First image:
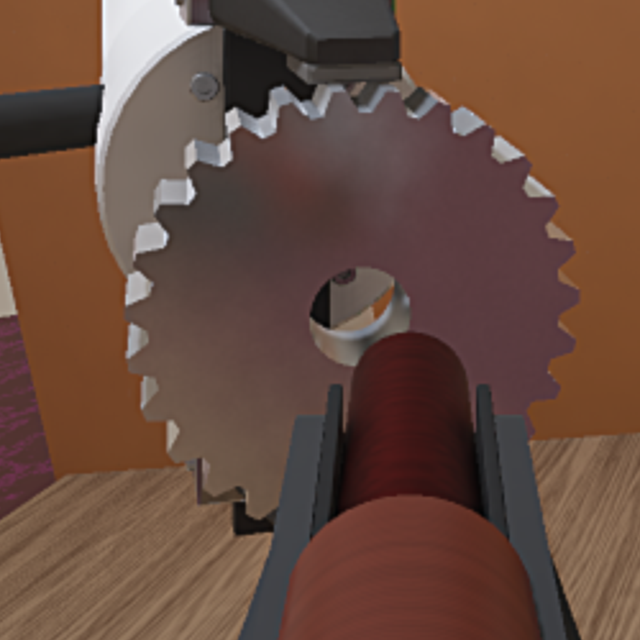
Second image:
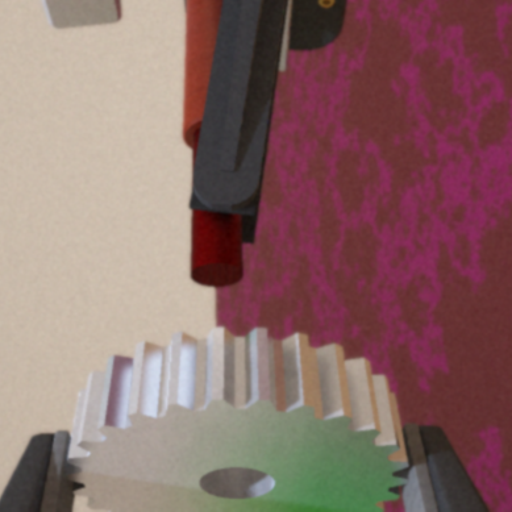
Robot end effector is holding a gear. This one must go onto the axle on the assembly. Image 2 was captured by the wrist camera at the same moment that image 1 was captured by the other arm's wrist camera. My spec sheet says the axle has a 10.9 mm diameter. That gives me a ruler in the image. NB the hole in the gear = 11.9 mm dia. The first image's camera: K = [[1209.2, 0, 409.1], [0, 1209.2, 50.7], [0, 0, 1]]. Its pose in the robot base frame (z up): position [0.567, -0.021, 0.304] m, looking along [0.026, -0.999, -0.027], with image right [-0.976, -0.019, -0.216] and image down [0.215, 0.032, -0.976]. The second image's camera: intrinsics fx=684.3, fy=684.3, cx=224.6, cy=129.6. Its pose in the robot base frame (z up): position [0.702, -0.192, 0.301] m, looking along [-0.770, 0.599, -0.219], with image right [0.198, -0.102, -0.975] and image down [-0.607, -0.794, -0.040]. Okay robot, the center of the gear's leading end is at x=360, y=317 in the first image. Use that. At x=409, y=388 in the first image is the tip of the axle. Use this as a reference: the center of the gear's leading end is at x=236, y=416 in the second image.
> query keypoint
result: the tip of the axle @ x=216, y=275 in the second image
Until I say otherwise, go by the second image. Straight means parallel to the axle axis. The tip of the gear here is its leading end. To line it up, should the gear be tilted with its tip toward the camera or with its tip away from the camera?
Tilt it 11° with its tip toward the camera.
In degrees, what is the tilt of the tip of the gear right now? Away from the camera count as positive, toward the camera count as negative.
+11°
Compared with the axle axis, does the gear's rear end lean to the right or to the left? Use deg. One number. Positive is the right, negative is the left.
-1
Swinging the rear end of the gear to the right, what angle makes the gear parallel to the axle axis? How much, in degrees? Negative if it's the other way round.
+1
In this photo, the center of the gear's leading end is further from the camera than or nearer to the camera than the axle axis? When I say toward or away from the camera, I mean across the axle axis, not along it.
nearer
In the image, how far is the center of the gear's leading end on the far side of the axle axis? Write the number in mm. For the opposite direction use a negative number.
-5.8
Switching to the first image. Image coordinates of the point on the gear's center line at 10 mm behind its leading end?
x=348, y=288
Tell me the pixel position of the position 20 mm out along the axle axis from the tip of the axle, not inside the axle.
x=409, y=315
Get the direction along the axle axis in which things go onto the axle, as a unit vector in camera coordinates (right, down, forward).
[0.00, 0.12, -0.99]
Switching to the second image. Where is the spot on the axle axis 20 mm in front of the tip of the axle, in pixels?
x=217, y=374
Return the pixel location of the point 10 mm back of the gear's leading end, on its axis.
x=236, y=477
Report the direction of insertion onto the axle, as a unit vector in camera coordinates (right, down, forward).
[-0.01, -0.79, 0.62]
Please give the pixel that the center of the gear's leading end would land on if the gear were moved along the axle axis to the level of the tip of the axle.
x=232, y=262
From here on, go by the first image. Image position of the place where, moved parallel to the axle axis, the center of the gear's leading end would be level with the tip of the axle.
x=347, y=422
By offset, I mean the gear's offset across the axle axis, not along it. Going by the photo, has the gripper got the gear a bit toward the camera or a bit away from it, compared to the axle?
A bit away from the camera, 3.7 mm.
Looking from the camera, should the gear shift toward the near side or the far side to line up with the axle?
Near side
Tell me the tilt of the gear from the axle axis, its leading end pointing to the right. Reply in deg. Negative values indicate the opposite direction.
+11
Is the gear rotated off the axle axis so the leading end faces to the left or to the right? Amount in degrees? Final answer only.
right, 11°
